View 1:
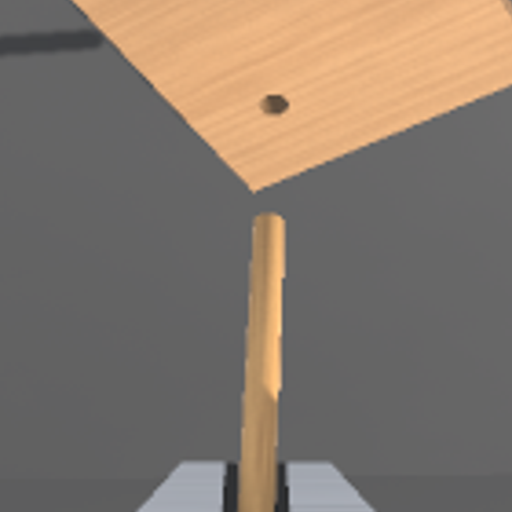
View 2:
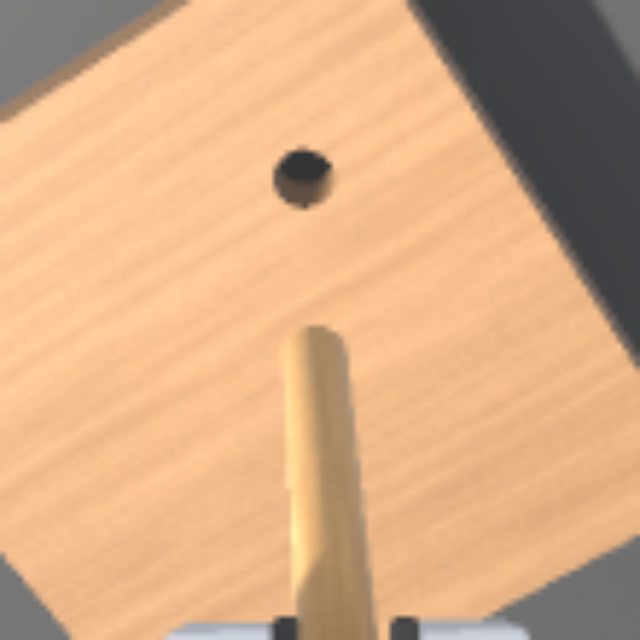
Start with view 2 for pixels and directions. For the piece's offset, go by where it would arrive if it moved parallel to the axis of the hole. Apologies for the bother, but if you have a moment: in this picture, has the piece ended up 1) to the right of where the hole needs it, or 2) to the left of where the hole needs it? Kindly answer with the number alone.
1
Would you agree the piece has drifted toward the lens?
No
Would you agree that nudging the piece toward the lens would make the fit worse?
No
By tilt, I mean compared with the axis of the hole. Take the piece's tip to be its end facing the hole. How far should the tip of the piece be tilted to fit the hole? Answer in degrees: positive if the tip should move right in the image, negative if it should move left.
+2.3°
